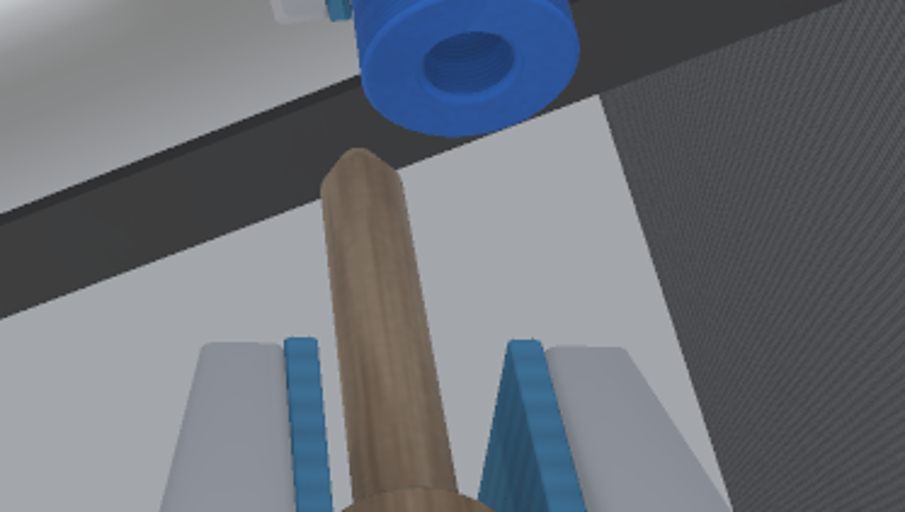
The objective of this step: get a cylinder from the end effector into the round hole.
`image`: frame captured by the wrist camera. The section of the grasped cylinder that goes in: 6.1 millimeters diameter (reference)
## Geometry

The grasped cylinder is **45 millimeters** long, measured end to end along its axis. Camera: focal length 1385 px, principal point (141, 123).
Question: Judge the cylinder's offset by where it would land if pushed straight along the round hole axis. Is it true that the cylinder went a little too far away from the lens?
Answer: Yes
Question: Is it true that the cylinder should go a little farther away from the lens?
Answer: No
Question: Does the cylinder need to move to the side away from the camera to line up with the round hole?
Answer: No
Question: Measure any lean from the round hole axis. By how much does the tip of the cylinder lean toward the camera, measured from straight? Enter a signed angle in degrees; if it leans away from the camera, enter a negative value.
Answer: -12°
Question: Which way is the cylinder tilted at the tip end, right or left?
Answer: Left
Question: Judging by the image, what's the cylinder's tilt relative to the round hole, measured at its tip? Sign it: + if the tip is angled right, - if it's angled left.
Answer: -2°
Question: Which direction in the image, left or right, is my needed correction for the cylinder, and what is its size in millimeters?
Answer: Right, 9.3 mm
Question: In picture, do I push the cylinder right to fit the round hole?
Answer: Yes
